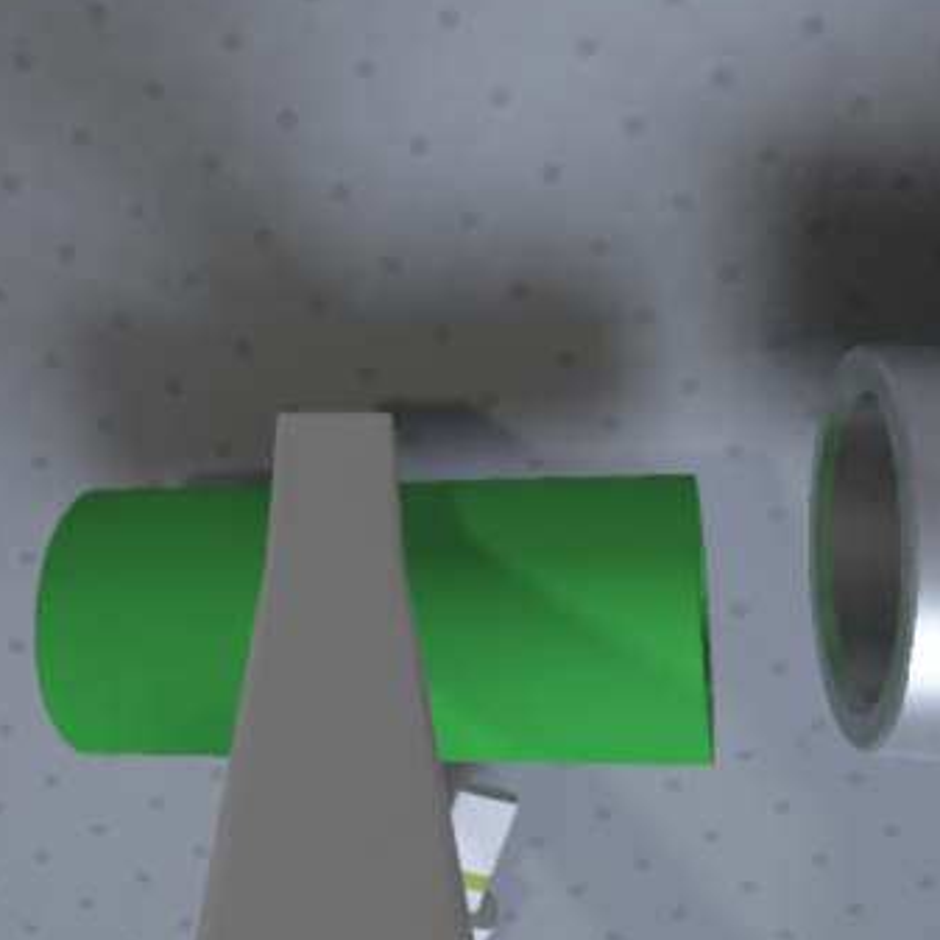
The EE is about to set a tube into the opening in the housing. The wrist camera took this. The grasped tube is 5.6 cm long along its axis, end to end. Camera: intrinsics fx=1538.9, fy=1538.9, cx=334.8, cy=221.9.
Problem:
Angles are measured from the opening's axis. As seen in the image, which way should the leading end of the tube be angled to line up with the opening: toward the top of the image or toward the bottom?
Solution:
bottom

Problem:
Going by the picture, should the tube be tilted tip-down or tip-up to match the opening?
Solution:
tip-down

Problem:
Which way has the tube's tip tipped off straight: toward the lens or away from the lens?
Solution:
Toward the lens, by 11°.

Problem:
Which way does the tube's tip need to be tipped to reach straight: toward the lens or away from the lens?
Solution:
Away from the lens, by 11°.

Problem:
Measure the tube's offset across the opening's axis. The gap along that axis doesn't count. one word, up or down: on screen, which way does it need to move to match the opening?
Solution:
up

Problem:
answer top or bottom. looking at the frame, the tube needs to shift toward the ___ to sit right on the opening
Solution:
top

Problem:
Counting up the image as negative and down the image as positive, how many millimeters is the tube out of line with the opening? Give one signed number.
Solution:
+7 mm

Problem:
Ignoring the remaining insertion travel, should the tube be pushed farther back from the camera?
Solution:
No.

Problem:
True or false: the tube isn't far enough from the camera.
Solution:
False

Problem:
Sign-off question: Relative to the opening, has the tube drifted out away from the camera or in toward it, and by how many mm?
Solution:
Out away from the camera, 8 mm
